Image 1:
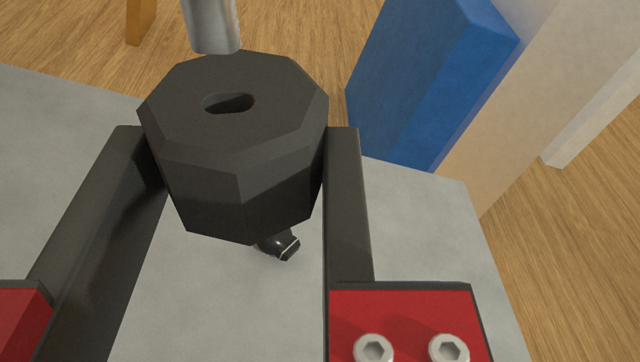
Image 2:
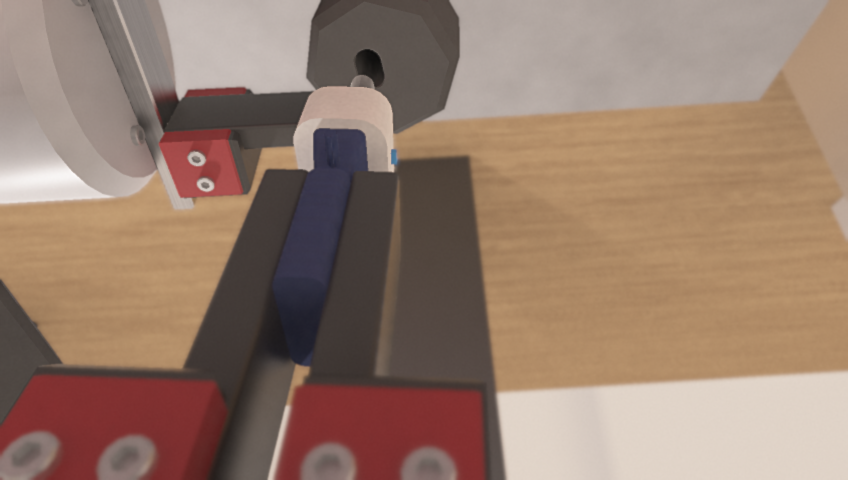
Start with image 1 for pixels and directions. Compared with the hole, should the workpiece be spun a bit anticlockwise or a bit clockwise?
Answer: anticlockwise
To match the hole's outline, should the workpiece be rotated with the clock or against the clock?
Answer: against
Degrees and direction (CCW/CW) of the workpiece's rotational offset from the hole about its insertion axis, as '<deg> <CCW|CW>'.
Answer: 10 CW
